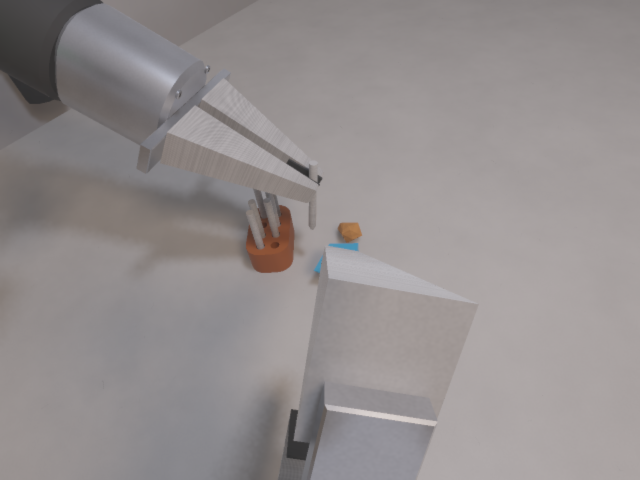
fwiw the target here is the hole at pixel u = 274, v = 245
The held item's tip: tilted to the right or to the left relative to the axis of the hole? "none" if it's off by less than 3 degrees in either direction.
Left

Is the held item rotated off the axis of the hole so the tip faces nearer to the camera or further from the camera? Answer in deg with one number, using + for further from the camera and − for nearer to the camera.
-1.4

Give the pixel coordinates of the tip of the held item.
(312,228)

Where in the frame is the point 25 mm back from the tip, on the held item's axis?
(312,200)

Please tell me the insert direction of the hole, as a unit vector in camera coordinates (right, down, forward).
[0.10, 0.67, 0.74]

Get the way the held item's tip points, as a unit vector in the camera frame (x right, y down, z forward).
[-0.03, 0.71, 0.70]

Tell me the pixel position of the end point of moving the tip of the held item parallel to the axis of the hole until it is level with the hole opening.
(314,241)

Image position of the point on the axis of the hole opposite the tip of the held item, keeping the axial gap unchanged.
(271,231)
